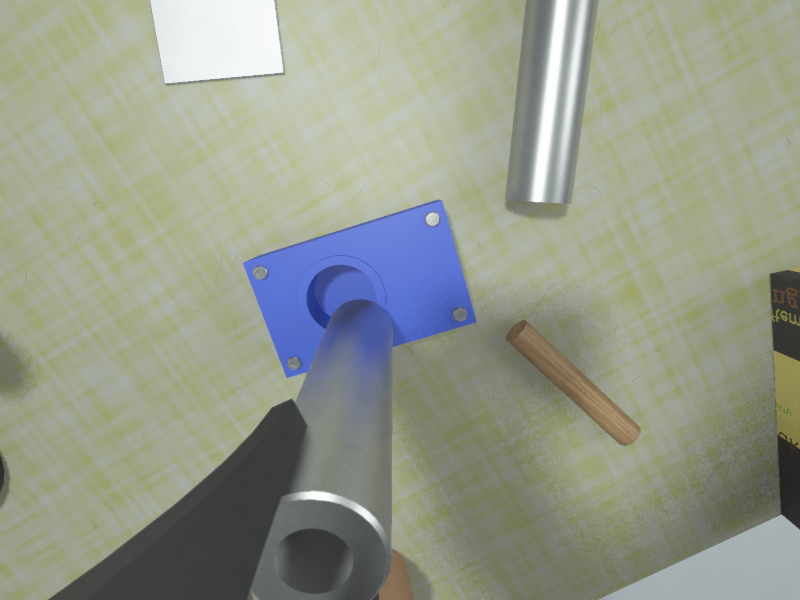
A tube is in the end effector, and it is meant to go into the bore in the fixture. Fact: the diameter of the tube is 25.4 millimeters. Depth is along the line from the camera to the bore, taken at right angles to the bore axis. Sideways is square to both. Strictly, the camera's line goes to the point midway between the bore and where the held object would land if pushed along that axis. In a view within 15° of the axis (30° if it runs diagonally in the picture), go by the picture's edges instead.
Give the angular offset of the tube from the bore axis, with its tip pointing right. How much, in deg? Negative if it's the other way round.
-2
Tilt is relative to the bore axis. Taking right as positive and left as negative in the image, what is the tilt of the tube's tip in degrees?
-2°
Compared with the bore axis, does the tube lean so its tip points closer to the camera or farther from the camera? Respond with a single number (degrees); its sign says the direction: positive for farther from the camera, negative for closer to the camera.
-2
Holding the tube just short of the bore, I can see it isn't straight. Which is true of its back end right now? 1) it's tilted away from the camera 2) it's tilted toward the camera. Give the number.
1
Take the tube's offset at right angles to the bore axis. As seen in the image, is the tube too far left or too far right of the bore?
Too far right
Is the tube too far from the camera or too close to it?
Too far from the camera, by 8.3 mm.
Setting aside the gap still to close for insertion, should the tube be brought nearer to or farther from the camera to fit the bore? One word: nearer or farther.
nearer
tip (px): [360, 330]
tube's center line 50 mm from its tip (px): [349, 385]
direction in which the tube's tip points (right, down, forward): [-0.01, -0.26, 0.96]
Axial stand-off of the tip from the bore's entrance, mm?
Unclear from nearly end-on: probably 0 to 17 mm. A look from the side would settle it.
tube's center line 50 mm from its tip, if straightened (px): [346, 378]
